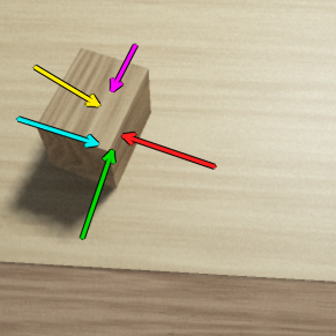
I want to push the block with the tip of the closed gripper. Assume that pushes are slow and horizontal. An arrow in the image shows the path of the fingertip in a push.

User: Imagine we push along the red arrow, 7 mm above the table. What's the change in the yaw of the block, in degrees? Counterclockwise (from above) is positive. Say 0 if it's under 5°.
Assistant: 0

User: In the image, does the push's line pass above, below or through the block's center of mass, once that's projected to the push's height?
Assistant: Through it

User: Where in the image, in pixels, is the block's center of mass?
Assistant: [98, 118]

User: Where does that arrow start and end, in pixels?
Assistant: From [214, 166] to [124, 135]
